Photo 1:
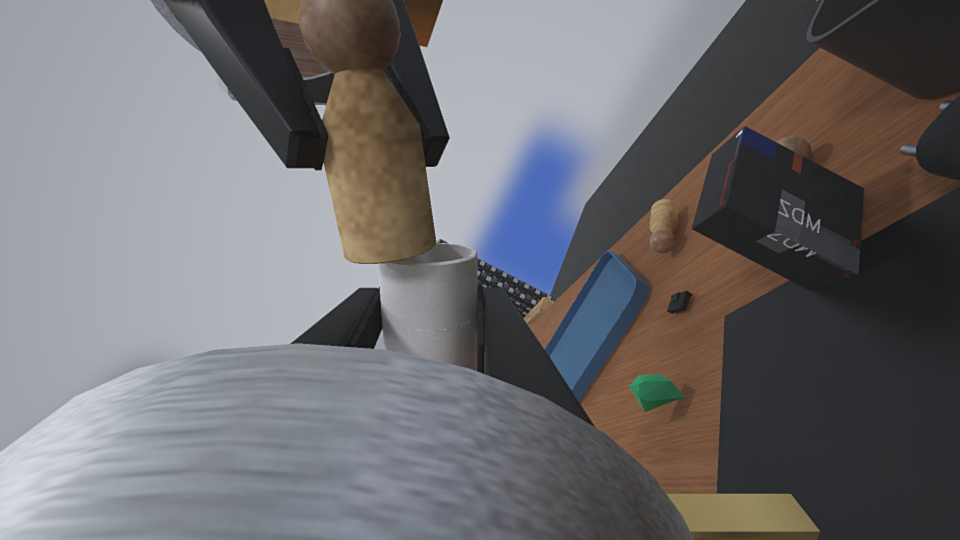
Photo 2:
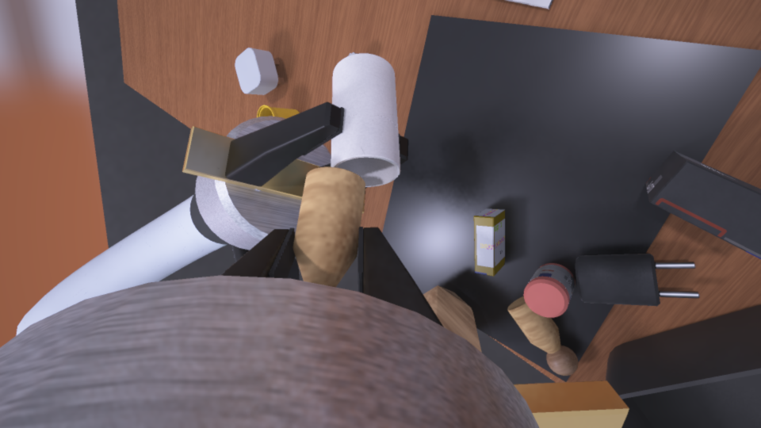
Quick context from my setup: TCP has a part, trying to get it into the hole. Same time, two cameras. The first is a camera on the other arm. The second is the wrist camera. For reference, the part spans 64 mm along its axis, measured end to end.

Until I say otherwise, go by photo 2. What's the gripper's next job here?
Tilt the part's rear end 7° right, pivoting on its leading end. Shift the part 12 mm right and 2 mm towards the camera. Then slide it straight in.
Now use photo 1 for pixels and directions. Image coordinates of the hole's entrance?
(428, 252)
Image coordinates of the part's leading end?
(391, 250)
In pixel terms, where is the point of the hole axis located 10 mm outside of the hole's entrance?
(427, 217)
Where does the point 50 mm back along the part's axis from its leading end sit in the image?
(353, 40)
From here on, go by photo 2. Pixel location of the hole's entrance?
(365, 173)
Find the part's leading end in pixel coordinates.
(336, 180)
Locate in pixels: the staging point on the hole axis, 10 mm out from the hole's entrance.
(366, 195)
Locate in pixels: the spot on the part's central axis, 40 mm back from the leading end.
(321, 277)
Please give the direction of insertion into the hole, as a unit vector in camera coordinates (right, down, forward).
[-0.03, -0.94, 0.33]
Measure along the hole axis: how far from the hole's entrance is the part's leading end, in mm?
3 mm
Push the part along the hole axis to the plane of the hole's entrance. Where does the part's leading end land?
(336, 175)
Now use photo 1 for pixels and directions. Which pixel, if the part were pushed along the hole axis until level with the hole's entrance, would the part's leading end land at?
(392, 259)
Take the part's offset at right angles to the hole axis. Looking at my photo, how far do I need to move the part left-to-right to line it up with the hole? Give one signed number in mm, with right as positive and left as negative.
+10 mm
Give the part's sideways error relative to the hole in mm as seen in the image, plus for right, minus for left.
-10 mm
